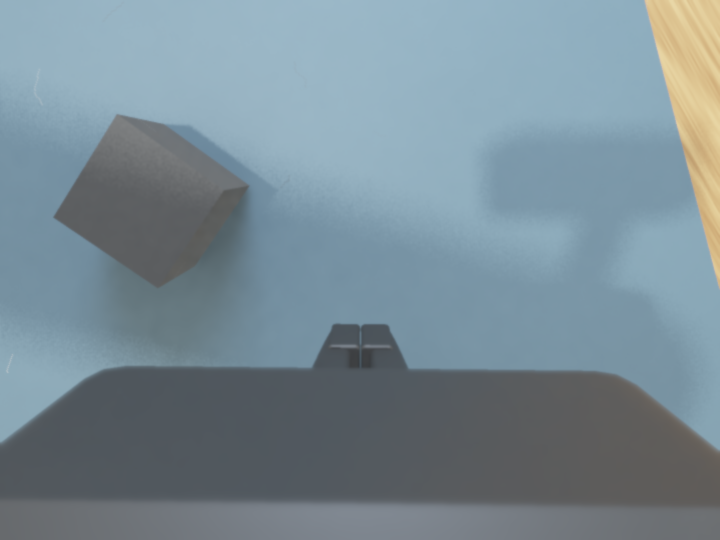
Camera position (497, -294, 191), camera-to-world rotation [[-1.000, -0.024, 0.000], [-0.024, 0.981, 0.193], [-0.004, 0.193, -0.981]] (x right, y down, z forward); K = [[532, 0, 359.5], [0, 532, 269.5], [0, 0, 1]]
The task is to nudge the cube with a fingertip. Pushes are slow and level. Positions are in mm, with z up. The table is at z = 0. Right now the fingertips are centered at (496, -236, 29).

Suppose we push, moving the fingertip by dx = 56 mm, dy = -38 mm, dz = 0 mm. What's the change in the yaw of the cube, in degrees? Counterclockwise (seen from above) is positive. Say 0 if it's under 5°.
0

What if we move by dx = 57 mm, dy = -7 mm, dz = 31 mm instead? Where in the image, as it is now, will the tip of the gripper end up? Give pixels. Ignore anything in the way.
(143, 357)

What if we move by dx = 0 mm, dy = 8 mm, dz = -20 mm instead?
(360, 351)

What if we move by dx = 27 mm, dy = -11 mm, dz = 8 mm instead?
(270, 320)
